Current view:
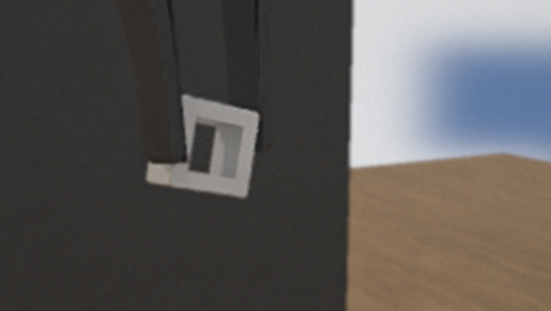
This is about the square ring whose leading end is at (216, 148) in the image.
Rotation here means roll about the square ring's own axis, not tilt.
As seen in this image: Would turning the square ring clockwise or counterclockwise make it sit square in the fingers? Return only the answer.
Counterclockwise
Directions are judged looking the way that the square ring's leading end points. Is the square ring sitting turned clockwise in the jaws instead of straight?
No
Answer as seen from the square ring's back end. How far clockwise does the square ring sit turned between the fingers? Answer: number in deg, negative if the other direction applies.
-15
